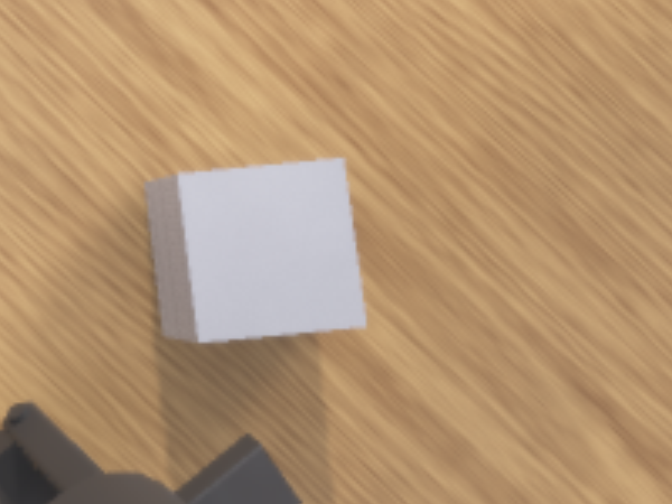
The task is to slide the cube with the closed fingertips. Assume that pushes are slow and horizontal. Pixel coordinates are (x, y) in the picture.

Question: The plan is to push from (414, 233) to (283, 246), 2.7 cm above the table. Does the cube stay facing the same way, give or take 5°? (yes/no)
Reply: yes

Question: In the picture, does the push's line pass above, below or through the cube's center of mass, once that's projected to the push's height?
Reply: Through it

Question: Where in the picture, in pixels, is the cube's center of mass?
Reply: (249, 250)

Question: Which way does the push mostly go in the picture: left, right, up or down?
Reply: left
